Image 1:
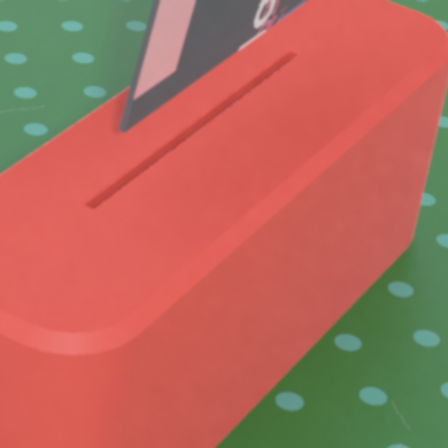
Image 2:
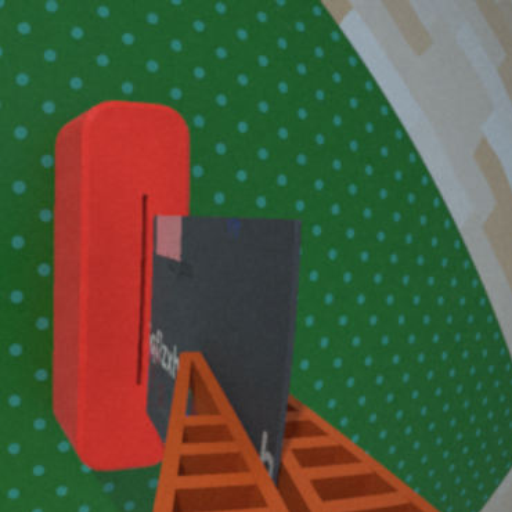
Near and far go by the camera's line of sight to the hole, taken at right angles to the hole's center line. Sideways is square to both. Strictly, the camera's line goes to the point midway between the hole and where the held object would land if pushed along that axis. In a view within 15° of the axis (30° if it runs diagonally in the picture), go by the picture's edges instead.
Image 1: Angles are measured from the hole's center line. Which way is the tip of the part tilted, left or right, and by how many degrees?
Left, 8 degrees
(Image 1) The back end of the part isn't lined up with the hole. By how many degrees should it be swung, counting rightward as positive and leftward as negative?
-8°
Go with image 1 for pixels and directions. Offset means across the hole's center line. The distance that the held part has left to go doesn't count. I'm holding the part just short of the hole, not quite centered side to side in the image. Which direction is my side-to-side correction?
Leftward.
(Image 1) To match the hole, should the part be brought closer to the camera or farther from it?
Closer
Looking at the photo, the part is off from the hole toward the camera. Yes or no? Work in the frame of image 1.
No
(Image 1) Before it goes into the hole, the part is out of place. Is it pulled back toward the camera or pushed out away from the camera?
Pushed out
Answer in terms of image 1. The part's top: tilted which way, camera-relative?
Toward the camera.
